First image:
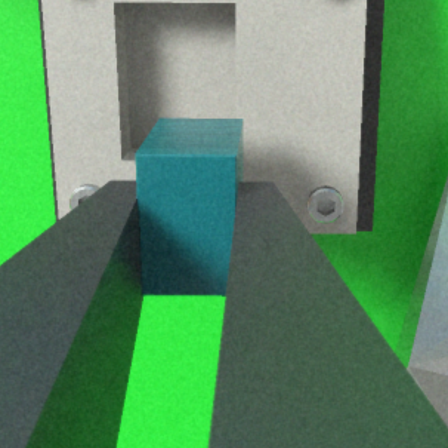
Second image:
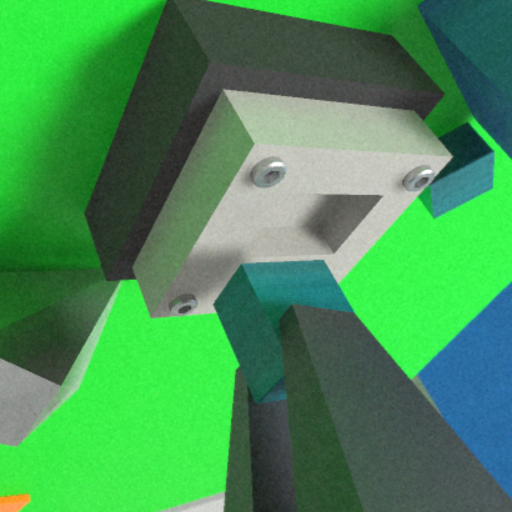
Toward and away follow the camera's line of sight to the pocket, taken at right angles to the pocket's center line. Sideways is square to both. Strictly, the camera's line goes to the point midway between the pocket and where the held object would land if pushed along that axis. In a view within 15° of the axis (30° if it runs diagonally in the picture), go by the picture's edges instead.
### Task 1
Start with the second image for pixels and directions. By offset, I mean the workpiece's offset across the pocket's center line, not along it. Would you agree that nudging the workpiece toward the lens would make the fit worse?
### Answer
Yes

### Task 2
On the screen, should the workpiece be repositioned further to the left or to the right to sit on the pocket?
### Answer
It should be repositioned further to the right.
